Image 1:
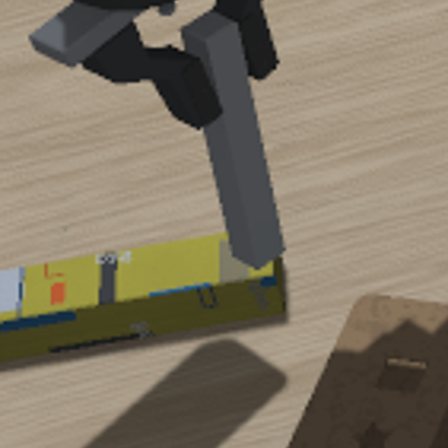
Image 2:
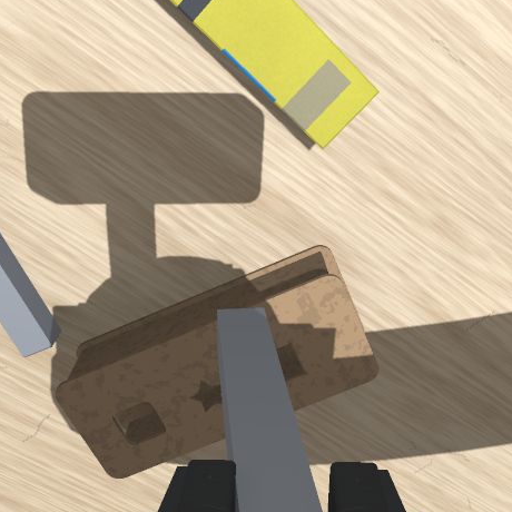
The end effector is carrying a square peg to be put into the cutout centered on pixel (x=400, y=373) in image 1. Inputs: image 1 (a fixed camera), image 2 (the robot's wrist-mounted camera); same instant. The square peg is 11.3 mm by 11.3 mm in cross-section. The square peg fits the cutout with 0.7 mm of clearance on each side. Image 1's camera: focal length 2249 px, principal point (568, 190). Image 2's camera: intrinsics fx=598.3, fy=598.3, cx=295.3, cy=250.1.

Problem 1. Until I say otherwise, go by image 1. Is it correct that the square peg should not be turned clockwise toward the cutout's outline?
Yes

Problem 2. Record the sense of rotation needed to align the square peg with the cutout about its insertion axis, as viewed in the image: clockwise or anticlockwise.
anticlockwise

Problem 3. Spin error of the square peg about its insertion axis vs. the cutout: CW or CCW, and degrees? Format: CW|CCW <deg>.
CW 25

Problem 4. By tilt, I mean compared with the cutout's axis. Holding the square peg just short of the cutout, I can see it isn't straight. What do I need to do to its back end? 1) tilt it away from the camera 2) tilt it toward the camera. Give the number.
2

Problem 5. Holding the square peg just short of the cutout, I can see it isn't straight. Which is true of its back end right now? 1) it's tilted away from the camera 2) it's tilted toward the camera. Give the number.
1

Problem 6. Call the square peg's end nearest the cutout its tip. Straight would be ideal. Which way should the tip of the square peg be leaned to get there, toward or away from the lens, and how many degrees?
Away from the lens, 5°

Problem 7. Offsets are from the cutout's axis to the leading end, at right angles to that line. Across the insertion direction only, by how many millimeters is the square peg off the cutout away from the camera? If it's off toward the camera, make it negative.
+23.6 mm

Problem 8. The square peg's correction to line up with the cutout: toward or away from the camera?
Toward

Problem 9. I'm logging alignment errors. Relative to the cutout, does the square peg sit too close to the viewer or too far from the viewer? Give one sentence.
It sits too far from the viewer.

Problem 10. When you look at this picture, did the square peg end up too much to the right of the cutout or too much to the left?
left

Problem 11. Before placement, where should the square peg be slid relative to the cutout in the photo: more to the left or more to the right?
It should be slid more to the right.

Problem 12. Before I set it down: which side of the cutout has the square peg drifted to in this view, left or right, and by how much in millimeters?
Left, 31.2 millimeters

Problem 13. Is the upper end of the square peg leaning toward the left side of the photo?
No

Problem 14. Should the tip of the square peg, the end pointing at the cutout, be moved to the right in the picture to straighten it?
Yes

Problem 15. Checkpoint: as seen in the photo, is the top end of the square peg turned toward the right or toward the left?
right
